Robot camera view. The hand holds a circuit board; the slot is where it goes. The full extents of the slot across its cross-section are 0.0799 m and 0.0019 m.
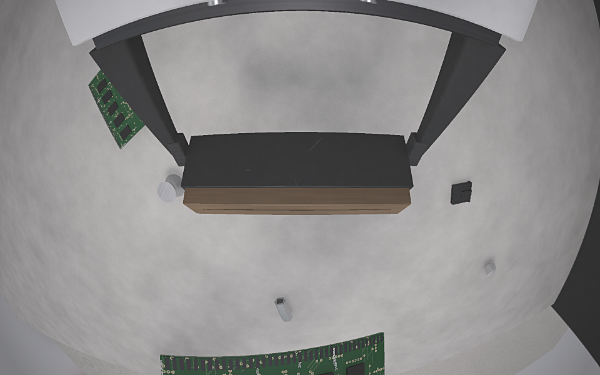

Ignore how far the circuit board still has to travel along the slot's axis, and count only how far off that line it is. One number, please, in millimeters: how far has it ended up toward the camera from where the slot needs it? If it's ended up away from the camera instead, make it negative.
+17 mm

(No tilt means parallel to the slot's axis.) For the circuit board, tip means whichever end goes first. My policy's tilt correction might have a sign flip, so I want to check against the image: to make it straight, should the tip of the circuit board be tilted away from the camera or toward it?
The tip should be tilted toward the camera.

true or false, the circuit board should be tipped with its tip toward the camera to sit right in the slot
true

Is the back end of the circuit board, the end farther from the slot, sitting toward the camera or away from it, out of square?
Toward the camera

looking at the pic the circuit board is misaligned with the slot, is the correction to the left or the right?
to the right

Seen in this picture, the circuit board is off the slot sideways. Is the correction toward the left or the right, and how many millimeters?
Toward the right, 1 mm

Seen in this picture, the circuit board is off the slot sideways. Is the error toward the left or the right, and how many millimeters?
Toward the left, 1 mm

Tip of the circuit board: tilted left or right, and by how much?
Left by 2°

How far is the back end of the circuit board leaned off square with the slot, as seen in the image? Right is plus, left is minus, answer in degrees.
2°
